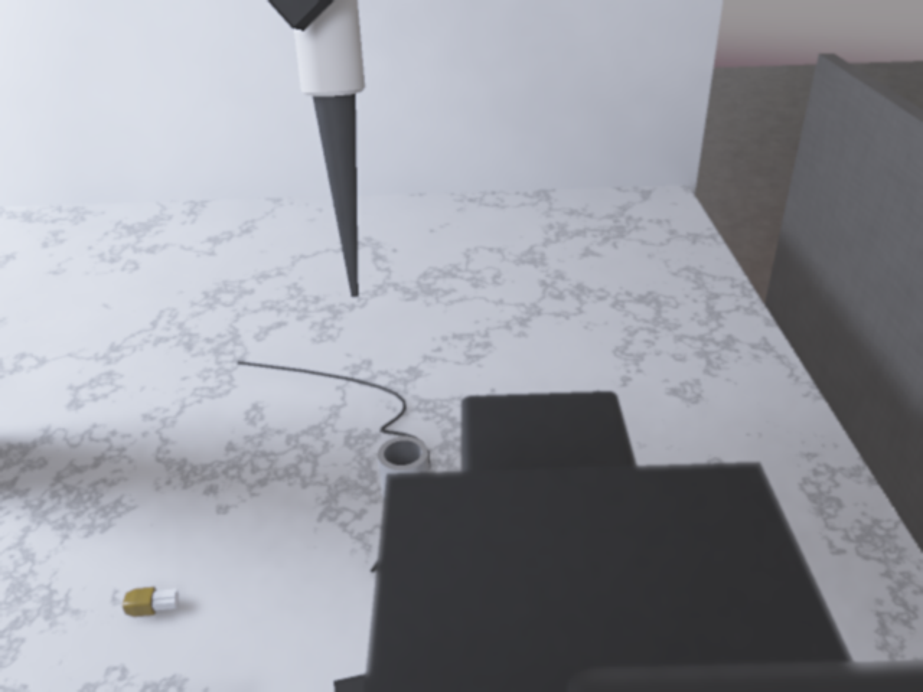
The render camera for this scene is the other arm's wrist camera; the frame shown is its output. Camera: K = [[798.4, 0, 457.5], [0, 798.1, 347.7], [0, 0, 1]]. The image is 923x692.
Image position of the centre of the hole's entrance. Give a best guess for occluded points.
(402, 452)
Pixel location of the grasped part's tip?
(354, 296)
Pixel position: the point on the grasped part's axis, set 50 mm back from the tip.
(335, 111)
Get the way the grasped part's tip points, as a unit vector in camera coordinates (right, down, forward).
[0.05, 0.93, 0.37]
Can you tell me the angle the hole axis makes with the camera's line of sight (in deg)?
49 degrees
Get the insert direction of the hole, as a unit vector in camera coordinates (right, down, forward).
[0.03, 0.83, 0.56]
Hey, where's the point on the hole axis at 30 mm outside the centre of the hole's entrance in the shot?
(396, 380)
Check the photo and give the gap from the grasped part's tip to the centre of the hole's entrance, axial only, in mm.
64.2 mm
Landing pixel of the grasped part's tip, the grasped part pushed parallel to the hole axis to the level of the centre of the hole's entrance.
(374, 466)
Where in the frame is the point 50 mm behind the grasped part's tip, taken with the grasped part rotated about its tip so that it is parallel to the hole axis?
(334, 120)
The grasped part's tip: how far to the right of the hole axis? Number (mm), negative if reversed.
-9.5
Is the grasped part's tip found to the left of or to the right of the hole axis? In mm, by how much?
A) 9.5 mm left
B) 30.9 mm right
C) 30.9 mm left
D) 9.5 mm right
A
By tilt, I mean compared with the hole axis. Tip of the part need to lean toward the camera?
No
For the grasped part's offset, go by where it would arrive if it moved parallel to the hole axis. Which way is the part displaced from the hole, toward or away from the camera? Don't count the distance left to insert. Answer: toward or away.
toward
